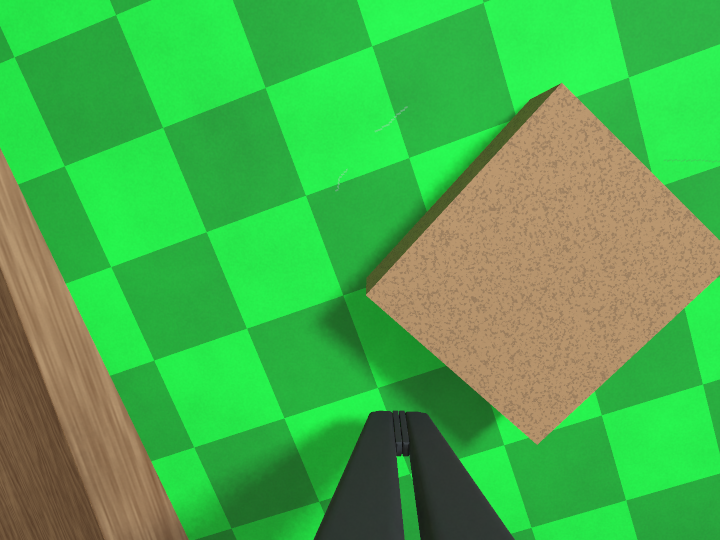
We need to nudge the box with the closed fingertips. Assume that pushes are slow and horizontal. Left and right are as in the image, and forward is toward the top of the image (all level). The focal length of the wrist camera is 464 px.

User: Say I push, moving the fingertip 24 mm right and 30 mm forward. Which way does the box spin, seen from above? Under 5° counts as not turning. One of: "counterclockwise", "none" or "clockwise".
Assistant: none

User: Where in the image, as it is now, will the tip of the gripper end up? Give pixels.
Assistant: (481, 323)

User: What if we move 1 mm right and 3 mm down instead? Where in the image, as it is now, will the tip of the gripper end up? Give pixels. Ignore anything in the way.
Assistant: (401, 412)

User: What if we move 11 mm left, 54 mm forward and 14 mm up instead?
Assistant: (363, 253)

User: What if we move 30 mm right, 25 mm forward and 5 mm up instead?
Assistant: (505, 348)

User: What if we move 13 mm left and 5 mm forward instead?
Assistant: (357, 400)

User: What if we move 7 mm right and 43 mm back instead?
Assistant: (418, 536)
